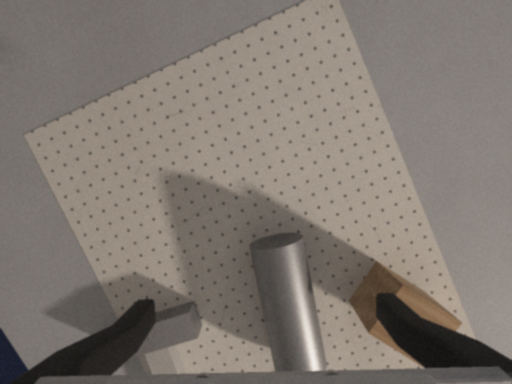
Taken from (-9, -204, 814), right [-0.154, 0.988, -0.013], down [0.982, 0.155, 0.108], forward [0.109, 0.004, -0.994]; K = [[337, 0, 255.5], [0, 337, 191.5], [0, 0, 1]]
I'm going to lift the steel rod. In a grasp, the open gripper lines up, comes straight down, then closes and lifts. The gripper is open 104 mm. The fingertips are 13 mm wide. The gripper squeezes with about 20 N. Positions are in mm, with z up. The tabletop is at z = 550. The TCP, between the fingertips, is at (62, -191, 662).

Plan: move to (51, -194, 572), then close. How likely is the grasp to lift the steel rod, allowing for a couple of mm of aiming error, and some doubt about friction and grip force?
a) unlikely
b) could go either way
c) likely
a

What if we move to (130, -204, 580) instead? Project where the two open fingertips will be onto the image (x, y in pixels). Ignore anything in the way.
(161, 345) and (302, 342)

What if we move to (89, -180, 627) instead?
(186, 331) and (365, 326)
